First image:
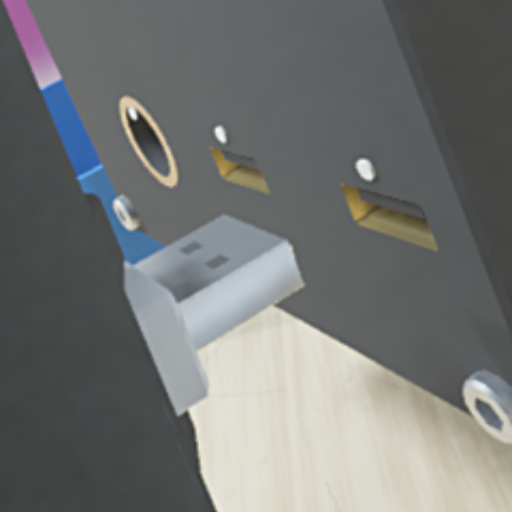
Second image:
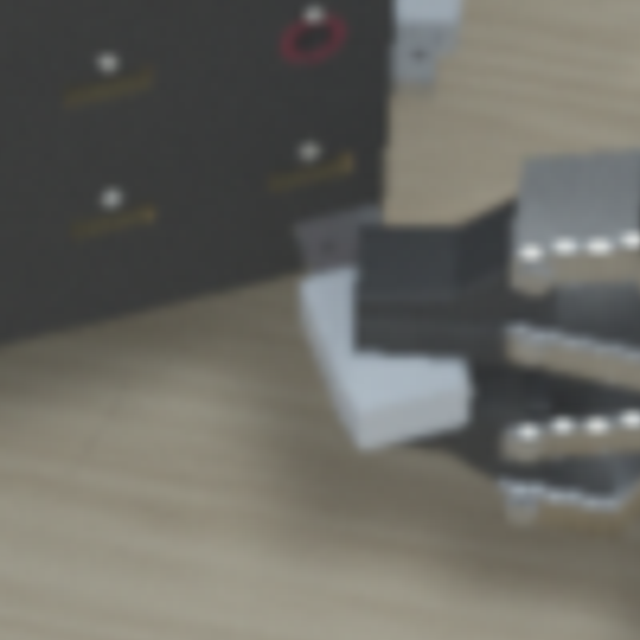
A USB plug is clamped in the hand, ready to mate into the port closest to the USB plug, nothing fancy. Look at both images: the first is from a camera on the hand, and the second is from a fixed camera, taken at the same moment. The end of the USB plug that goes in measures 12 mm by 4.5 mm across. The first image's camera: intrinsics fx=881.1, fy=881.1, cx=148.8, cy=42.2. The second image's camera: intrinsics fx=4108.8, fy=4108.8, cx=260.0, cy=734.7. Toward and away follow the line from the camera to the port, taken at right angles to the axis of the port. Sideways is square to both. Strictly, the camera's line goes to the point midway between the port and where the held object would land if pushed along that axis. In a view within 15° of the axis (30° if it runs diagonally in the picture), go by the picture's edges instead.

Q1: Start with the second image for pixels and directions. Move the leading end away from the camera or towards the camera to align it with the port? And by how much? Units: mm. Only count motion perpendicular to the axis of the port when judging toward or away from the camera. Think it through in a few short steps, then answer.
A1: The second image: leading end at [334, 223], port at [308, 173]
The first image: leading end at [263, 246], port at [386, 215]
Let g be the gap along the axis, d the offset away from the second image's camera, and s the offset to the right in the second image
s ≈ 0.8 mm
In the second image it looks 8.0 mm out along the axis: 0.81 g + 0.59 d = 8.0
In the first image it looks -3.9 mm across the axis (down is positive): 0.96 d + 0.26 s = -3.9
Solving: g = 13.0 mm, d = -4.3 mm
Final answer: 4.3 mm away
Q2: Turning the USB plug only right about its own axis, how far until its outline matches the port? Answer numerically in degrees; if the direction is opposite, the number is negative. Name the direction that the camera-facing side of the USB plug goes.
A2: 1
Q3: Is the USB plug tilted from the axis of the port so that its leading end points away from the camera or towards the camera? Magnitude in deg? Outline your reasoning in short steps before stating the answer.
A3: Leading end at [334, 223]
30 mm back along its center line: [399, 381]
If it were straight, that would be at [401, 387]
The difference has a component of 6.1 px towards the camera
At about 3.94 px/mm, that's 6.1 / 3.94 = 1.5 mm
Its back end leans asin(1.5 / 30) = 3° that way, so its leading end points away from the camera
Final answer: 3° away
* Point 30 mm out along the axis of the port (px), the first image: [130, 393]
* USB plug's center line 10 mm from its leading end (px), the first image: [172, 300]
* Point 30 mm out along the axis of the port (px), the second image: [373, 333]
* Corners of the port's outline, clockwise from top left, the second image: [267, 172], [349, 152], [348, 174], [267, 193]
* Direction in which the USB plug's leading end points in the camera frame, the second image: [-0.29, -0.80, 0.53]
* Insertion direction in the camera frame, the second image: [-0.30, -0.82, 0.49]
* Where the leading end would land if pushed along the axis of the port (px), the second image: [306, 154]
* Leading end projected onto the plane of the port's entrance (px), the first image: [368, 176]
